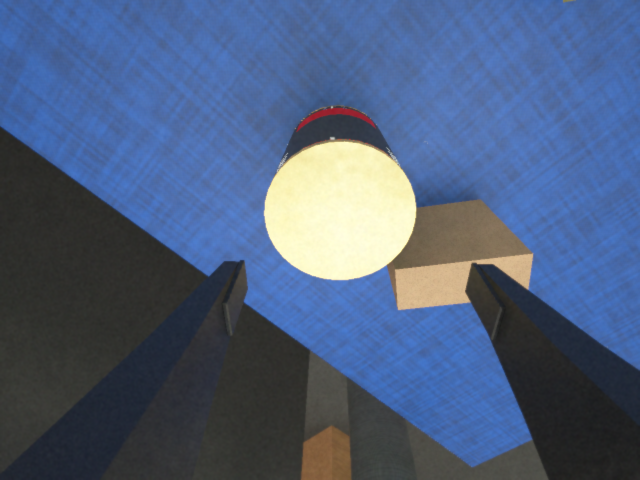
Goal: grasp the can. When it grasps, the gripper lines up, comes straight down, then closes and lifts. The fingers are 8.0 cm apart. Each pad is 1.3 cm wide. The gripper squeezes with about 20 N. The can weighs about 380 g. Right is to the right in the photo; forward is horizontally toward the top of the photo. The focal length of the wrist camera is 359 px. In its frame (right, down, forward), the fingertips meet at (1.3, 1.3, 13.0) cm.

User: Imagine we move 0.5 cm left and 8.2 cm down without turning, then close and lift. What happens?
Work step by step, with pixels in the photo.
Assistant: Open fingertips: (267, 193) and (409, 194)
Their height above the table: 8.0 cm
Way in: clear.
The fingers overlap it by 3.0 cm from their tips.
Width at the pads: 7.3 cm
Once gripped, the pads press on it head-on.
Weight: about 380 g
Center of mass: (337, 180), 0.1 cm horizontally from the middle of where it's gripped
The pads can hold that.
Answer: It's held firmly, and lifts cleanly.

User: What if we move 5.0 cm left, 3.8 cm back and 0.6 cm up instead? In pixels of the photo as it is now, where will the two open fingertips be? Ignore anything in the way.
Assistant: (130, 359) and (328, 362)

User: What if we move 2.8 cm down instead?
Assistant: (259, 238) and (445, 239)
